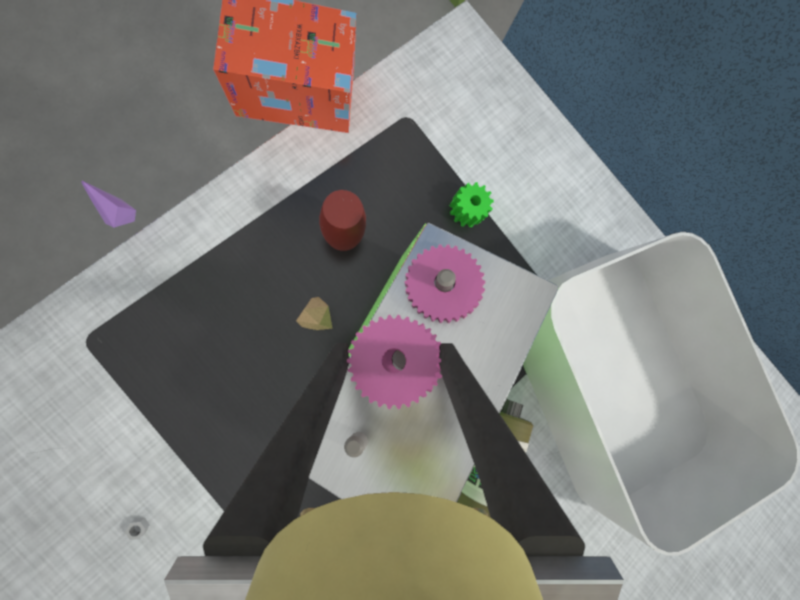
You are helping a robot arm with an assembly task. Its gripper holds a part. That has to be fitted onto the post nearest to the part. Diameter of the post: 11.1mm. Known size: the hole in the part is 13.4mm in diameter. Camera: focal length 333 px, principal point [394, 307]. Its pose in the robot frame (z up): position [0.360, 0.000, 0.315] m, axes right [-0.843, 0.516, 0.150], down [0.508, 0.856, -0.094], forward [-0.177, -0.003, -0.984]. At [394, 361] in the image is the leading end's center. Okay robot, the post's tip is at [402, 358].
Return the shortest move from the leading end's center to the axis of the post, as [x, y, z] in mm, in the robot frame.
[-4.8, 0.8, 0.7]
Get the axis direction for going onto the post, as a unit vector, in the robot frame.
[-0.11, 0.20, -0.97]
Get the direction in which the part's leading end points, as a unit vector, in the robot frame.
[-0.07, 0.18, -0.98]
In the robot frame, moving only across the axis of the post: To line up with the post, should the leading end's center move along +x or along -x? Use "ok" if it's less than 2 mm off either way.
-x
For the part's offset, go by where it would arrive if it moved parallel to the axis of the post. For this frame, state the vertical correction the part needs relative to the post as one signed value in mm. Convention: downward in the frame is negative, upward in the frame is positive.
+1.8 mm
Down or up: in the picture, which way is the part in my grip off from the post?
down
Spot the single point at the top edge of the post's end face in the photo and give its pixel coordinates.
[402, 351]
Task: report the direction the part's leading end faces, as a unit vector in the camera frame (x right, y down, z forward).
[0.00, 0.21, 0.98]
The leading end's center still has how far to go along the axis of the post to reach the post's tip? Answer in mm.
Can't tell exactly from nearly end-on: probably 0 to 18 mm. A side view would settle it.
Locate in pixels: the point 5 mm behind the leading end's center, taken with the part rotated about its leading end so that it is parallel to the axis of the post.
[393, 360]
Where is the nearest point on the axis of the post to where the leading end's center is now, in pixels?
[402, 358]
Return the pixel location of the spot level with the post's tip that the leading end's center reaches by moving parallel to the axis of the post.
[394, 361]
